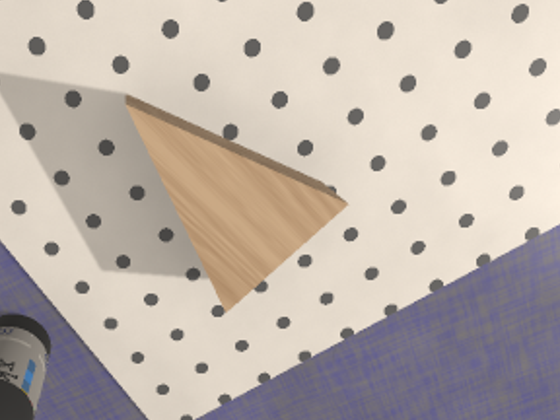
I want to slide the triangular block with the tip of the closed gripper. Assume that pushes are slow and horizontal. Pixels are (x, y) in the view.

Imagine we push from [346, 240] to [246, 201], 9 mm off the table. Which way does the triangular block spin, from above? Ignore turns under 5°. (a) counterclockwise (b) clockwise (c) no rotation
c
